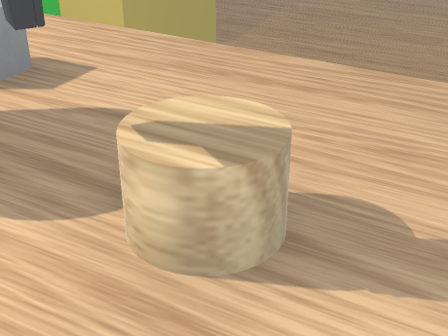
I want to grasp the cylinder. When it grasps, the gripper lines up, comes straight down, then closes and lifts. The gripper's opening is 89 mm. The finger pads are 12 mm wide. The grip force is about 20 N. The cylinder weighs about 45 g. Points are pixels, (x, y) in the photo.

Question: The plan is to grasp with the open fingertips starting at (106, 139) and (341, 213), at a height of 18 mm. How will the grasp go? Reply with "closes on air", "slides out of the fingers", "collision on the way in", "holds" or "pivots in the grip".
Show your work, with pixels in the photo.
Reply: Way in: clear.
The fingers overlap it by 17 mm from their tips.
Width at the pads: 51 mm
Once gripped, the pads press on it head-on.
Weight: about 45 g
Center of mass: (205, 179), 4 mm horizontally from the middle of where it's gripped
The pads can hold that.
Answer: holds
